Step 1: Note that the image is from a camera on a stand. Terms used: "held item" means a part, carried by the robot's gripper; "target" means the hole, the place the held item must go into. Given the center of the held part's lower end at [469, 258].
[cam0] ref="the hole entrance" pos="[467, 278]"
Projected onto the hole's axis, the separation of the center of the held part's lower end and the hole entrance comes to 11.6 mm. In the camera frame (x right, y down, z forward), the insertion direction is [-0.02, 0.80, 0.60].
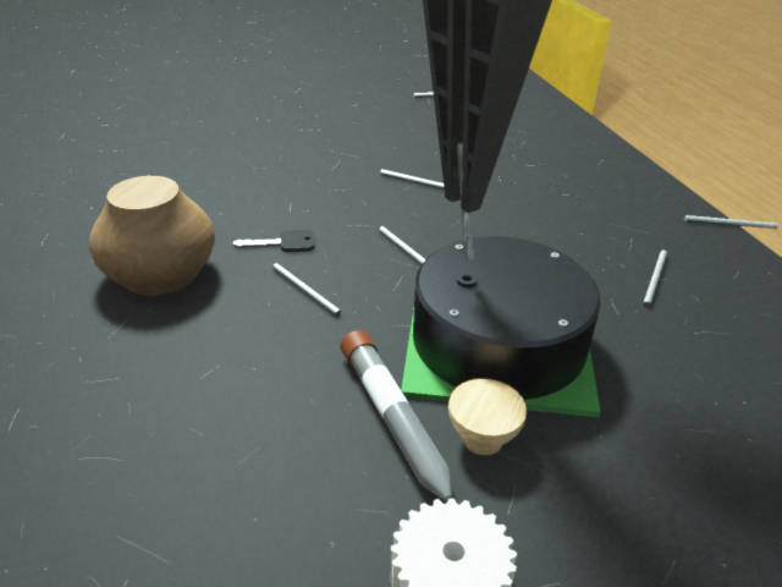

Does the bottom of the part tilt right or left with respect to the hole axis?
right
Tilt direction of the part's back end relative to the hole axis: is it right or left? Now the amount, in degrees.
left, 9 deg
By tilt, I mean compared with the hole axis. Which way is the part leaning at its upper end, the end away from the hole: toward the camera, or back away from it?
Back away from it
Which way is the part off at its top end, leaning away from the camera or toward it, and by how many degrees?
Away from the camera, 3°
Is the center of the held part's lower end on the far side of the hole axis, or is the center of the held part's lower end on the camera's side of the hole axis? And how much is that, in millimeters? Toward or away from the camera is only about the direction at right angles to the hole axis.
far side, 0.1 mm
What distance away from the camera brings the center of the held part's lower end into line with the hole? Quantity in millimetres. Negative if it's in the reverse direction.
-0.1
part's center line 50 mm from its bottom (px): [462, 160]
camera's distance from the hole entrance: 34.1 cm
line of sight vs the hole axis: 55 deg
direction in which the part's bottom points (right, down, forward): [0.13, 0.84, 0.53]
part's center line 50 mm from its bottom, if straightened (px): [479, 163]
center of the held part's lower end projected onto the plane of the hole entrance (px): [467, 277]
